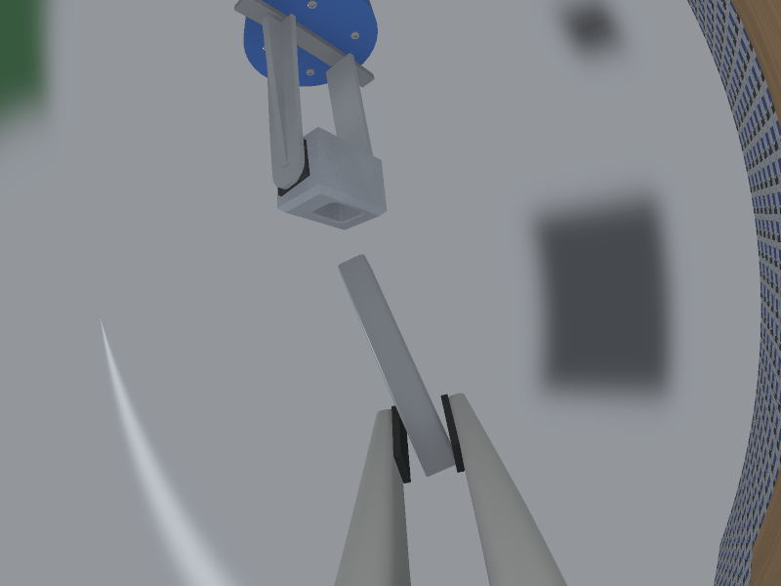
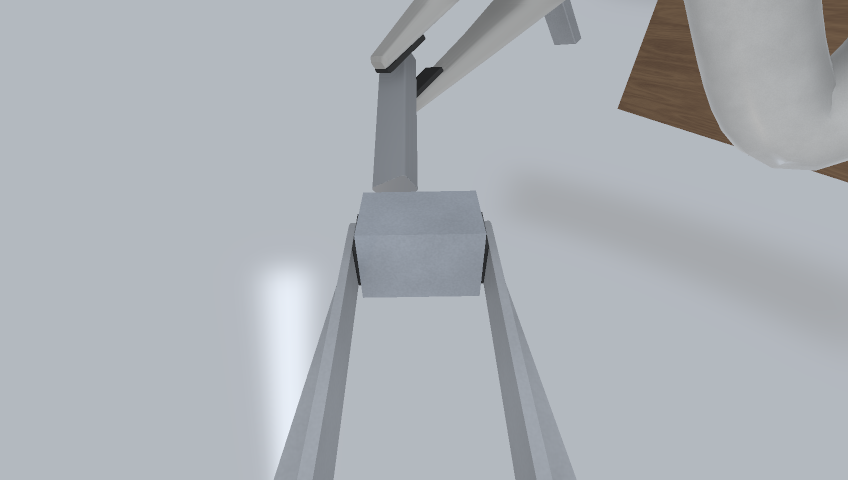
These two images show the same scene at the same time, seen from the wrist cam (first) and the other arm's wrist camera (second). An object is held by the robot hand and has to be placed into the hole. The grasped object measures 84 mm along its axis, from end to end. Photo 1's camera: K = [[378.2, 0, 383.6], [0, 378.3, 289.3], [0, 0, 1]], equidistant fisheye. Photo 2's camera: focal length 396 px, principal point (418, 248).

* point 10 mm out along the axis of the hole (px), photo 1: (339, 236)
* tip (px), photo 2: (395, 189)
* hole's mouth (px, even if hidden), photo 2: (417, 215)
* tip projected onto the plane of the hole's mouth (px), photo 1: (351, 219)

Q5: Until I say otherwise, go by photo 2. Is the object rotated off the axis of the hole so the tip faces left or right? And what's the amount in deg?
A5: right, 2 degrees

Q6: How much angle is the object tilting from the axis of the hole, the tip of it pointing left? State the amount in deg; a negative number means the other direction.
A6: -2
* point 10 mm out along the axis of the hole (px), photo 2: (416, 201)

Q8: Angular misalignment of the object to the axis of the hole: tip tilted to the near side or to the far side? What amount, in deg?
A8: far side, 22 degrees
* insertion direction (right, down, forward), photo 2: [0.01, 0.61, -0.79]

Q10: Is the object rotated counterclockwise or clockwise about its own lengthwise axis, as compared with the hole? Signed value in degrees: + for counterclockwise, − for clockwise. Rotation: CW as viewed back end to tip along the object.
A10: -30
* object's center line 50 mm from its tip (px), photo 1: (404, 380)
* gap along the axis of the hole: 21.3 mm

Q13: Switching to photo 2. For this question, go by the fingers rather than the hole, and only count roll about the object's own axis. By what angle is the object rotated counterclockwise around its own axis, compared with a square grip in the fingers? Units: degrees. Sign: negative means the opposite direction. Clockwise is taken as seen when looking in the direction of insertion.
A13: 1
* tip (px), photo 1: (355, 267)
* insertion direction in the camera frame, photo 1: [-0.10, -0.98, 0.20]
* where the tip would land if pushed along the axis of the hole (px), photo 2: (392, 218)
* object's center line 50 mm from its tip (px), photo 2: (397, 105)
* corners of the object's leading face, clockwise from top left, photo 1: (336, 265), (363, 252), (372, 269), (347, 281)
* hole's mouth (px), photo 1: (337, 213)

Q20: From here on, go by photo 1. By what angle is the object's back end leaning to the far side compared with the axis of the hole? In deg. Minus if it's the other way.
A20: -15

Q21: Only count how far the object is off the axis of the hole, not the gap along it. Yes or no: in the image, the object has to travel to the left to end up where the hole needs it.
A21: Yes
